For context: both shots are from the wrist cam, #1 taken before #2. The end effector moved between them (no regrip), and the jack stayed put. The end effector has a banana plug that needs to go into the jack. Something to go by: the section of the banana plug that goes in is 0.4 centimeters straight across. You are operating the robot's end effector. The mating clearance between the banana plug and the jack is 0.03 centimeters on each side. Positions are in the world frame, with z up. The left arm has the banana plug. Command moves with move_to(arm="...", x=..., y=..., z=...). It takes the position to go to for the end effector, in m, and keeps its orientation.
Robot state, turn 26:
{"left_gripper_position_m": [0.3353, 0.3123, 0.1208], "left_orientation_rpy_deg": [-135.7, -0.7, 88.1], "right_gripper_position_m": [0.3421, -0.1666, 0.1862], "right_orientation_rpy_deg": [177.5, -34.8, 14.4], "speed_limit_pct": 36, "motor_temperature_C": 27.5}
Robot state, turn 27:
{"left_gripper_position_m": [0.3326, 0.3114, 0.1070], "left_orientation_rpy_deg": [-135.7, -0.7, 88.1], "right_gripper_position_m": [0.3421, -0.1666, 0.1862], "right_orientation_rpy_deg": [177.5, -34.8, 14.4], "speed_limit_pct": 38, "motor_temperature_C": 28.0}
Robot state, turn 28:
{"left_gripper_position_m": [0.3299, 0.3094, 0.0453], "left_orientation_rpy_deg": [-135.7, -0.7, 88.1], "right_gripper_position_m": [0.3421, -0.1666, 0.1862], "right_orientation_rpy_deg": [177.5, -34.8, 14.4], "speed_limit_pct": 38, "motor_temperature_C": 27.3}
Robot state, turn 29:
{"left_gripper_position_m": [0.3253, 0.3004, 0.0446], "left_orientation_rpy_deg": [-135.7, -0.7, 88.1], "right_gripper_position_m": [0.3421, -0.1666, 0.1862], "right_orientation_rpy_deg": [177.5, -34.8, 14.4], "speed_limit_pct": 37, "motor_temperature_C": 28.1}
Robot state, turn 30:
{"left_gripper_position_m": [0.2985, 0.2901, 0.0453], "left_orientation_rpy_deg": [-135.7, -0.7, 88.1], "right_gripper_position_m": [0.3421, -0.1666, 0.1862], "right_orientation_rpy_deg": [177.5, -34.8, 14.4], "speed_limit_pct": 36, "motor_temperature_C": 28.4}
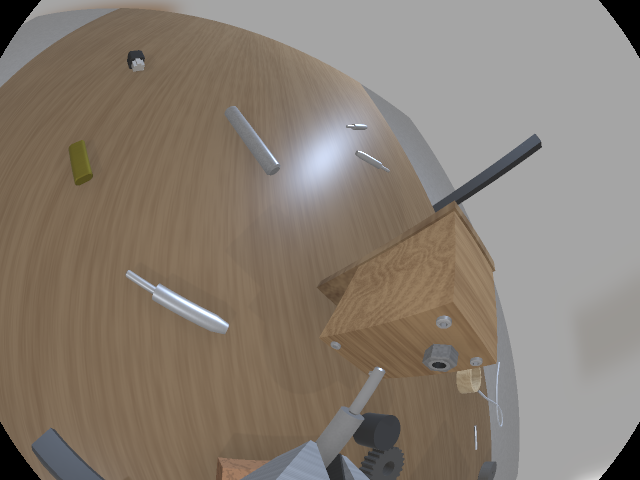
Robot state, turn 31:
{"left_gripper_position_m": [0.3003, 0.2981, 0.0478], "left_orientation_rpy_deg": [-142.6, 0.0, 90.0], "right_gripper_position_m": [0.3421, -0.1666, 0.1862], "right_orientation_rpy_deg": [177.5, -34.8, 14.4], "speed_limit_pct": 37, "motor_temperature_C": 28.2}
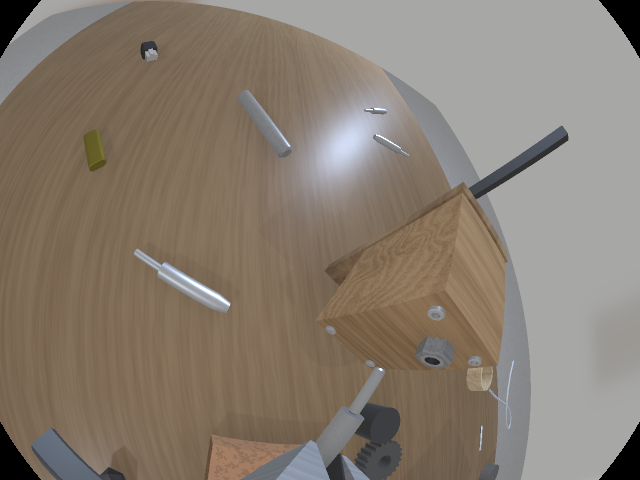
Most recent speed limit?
37%

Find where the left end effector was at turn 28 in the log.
[0.3299, 0.3094, 0.0453]

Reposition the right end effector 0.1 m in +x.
move_to(arm="right", x=0.4421, y=-0.1666, z=0.1862)
